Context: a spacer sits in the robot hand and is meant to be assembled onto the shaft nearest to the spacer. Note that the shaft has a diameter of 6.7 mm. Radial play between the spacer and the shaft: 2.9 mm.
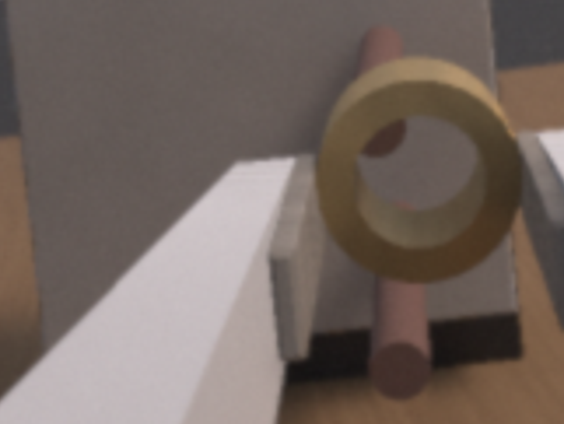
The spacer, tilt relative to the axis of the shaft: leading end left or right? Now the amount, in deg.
0°
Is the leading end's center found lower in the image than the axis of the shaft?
yes
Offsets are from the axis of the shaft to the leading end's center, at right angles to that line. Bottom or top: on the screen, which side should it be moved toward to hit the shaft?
top
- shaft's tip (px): x=375, y=127
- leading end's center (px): x=417, y=150
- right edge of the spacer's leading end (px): x=510, y=149
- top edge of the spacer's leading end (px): x=416, y=57
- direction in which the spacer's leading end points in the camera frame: [-0.03, -0.06, 1.00]
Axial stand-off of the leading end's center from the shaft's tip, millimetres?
Unclear from nearly end-on: probably 0 to 12 mm. A side view would help.
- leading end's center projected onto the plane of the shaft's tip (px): x=415, y=133
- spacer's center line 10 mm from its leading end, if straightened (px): x=418, y=173
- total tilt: 0°
